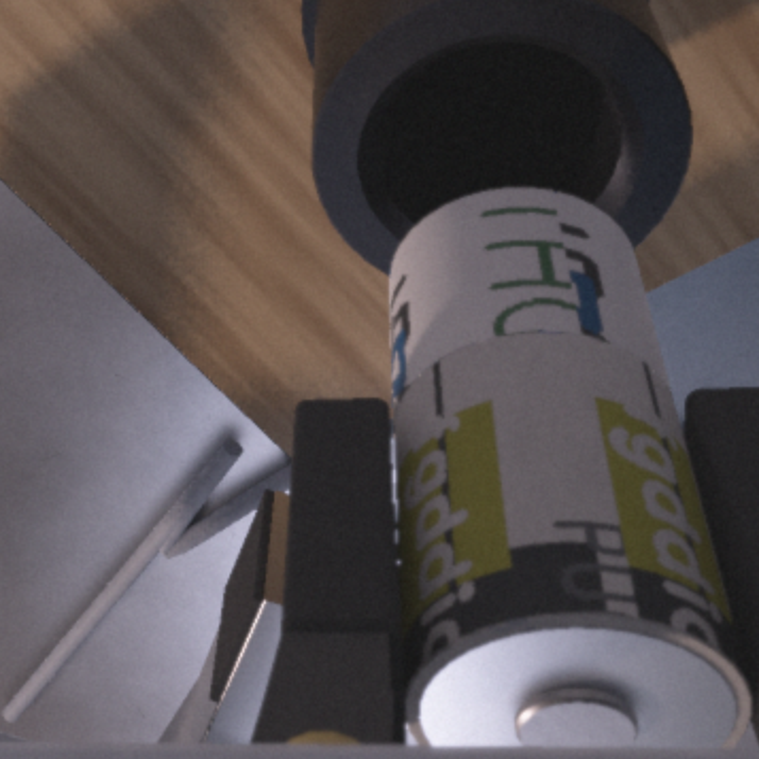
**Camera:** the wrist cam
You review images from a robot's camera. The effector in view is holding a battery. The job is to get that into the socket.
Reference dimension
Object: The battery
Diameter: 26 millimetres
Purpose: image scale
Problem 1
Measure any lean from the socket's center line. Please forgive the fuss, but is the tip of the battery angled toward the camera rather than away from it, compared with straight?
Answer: Yes

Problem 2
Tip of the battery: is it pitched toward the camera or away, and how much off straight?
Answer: Toward, 3°

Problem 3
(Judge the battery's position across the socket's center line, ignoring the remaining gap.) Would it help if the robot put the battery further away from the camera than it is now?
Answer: No

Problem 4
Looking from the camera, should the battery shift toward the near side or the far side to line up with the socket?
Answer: Near side

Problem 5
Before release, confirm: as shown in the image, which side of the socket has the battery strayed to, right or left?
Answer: Left

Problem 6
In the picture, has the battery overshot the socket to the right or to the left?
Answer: It has overshot to the left.
